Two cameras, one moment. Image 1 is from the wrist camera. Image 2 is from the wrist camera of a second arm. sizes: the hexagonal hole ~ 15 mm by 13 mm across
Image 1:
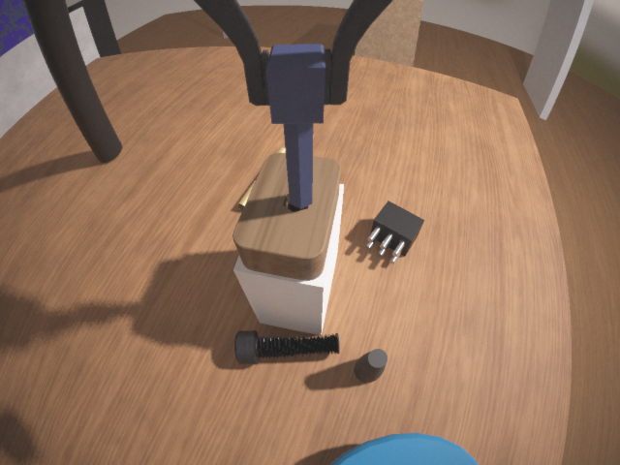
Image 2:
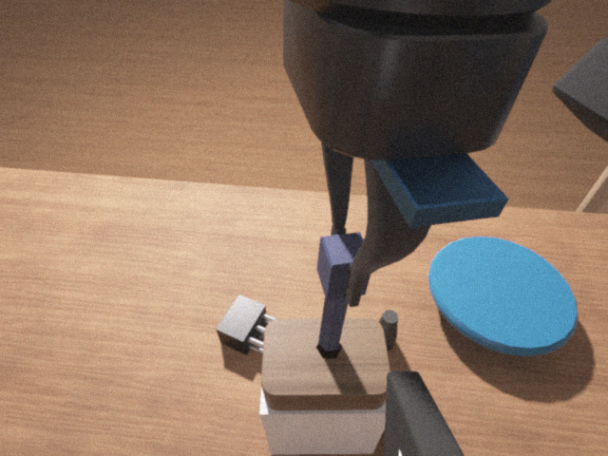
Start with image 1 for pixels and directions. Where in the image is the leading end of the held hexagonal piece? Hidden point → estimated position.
[301, 199]
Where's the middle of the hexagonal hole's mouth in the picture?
[296, 201]
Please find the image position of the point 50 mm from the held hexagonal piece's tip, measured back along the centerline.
[298, 118]
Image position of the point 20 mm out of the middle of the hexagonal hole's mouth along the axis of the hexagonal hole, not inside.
[294, 172]
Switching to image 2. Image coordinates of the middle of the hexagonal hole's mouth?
[329, 347]
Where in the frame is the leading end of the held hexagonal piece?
[329, 341]
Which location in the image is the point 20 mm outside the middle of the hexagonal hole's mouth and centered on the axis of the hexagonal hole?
[330, 329]
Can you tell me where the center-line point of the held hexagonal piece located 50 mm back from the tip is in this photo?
[339, 287]
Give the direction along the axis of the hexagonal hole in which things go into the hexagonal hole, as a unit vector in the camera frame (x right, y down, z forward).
[0.01, 0.69, 0.72]
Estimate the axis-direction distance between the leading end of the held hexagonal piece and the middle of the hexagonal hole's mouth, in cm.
0.20 cm
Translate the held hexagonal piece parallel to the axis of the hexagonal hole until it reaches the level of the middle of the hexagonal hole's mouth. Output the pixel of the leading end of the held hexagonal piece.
[329, 343]
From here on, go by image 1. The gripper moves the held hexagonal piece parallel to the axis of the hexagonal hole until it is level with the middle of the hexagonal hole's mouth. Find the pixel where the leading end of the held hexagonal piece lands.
[301, 202]
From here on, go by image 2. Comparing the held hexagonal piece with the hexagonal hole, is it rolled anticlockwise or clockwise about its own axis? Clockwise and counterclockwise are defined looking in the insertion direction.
Anticlockwise
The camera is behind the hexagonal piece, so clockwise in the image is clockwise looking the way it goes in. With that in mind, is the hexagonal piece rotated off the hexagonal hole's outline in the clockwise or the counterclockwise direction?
It's rotated off in the counterclockwise direction.
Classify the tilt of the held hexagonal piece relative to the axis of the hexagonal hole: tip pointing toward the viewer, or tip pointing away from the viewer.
Toward
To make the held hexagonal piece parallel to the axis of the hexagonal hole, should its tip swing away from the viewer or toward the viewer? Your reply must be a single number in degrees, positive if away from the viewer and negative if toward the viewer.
2
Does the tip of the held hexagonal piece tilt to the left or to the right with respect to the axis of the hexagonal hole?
Left
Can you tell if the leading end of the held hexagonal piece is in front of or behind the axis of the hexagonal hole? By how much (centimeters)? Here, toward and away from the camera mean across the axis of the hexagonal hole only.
Behind, 0.24 cm
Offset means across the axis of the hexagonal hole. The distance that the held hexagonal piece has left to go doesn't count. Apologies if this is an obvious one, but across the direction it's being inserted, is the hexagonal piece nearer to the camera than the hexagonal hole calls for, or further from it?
further
